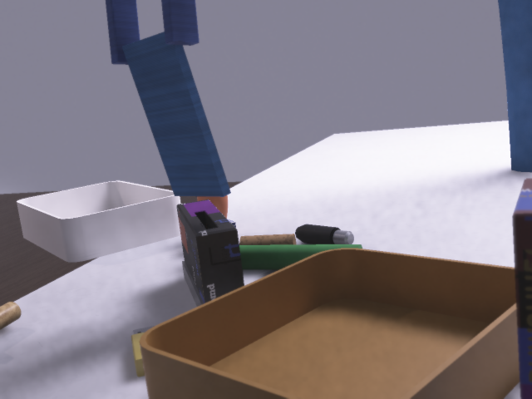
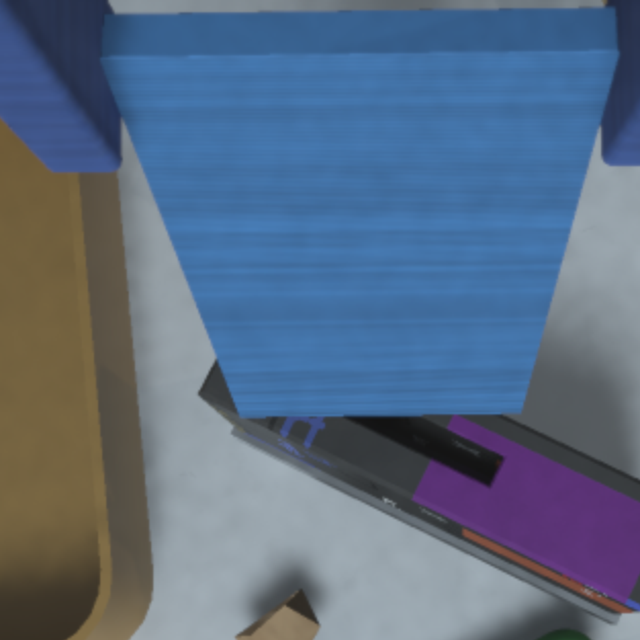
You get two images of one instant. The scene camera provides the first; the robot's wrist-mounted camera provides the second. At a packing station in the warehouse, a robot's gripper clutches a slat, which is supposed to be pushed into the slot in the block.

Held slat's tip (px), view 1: (201, 194)
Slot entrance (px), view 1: (205, 219)
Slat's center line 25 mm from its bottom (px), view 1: (188, 155)
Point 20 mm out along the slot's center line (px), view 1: (201, 186)
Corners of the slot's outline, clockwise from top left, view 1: (194, 212), (204, 210), (218, 227), (206, 229)
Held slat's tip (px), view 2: (380, 401)
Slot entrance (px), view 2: (377, 413)
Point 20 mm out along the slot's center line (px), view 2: (368, 391)
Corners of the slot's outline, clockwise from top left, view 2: (268, 343), (504, 456), (489, 486), (253, 372)
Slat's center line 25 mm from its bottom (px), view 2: (377, 342)
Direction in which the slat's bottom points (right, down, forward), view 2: [0.00, 0.30, 0.95]
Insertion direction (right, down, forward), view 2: [0.06, 0.12, 0.99]
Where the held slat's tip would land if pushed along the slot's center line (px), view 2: (386, 417)
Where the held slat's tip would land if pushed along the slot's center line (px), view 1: (204, 218)
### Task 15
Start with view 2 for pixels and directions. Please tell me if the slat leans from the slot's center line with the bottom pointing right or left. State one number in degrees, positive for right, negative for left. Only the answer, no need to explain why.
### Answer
-3
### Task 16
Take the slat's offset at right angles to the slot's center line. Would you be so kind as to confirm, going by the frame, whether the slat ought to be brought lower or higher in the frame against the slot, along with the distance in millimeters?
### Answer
Higher, 0.7 mm
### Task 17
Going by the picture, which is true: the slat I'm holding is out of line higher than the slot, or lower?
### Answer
lower
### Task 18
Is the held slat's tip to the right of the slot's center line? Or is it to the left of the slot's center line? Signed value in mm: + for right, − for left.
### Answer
+1.8
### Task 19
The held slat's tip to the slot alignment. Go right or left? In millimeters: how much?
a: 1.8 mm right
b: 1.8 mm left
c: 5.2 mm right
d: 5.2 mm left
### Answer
b
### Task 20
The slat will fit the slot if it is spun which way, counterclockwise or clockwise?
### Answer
clockwise
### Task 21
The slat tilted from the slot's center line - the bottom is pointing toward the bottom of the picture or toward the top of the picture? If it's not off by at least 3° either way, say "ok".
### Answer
Down
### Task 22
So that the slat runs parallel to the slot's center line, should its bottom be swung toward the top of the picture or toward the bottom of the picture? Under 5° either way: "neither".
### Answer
Up
